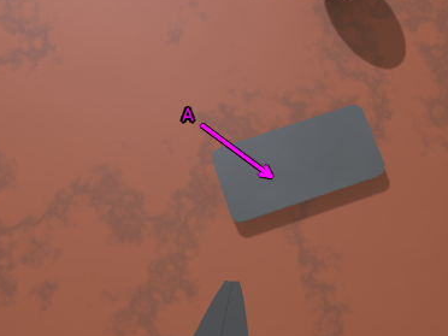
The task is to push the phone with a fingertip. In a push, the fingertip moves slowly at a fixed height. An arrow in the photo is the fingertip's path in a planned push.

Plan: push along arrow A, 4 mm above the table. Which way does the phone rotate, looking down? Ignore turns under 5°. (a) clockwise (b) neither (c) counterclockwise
c
